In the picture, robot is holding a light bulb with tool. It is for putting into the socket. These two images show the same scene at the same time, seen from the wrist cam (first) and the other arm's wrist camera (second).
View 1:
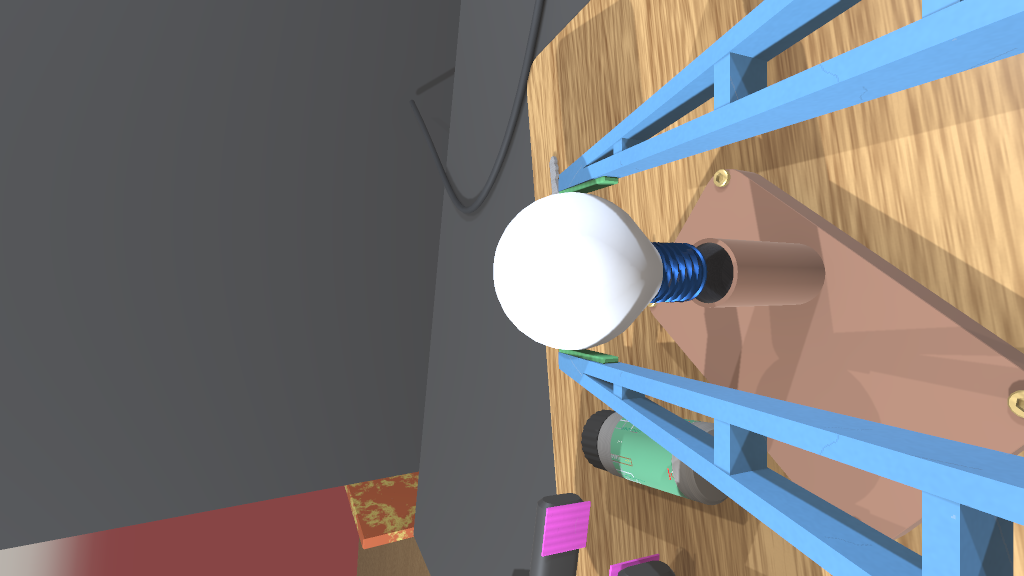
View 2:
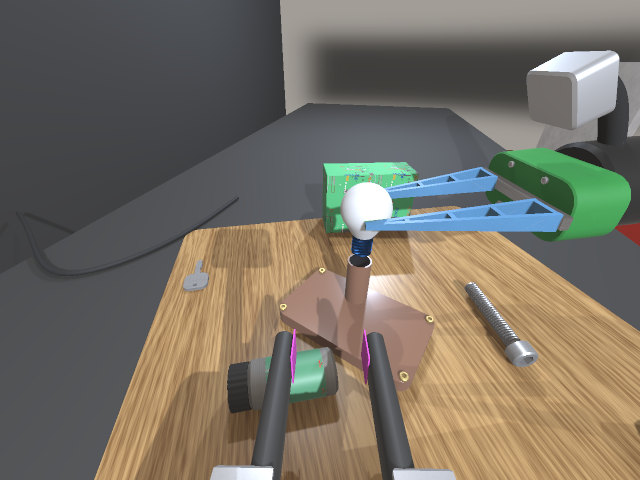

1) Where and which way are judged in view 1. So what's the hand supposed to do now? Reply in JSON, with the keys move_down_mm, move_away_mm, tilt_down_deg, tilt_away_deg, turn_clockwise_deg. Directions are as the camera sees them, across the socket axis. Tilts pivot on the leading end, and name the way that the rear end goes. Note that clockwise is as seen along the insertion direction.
{"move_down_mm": 0.0, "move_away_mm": 0.2, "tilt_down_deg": 0, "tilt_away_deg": 0, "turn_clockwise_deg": 0}
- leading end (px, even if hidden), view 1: (685, 272)
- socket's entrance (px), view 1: (707, 272)
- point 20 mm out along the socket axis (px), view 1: (657, 272)
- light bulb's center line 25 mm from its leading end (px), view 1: (616, 271)
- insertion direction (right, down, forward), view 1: [0.87, 0.00, 0.49]
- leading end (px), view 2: (361, 251)
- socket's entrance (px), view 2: (359, 260)
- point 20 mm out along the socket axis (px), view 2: (362, 240)
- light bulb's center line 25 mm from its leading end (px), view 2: (364, 225)
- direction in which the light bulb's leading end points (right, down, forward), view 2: [-0.01, 0.83, 0.55]
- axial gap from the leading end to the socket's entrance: 10 mm
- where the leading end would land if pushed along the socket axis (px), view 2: (360, 260)
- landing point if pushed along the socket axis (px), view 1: (708, 273)
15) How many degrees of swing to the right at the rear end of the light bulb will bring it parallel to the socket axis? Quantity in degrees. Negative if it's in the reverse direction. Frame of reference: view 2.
0
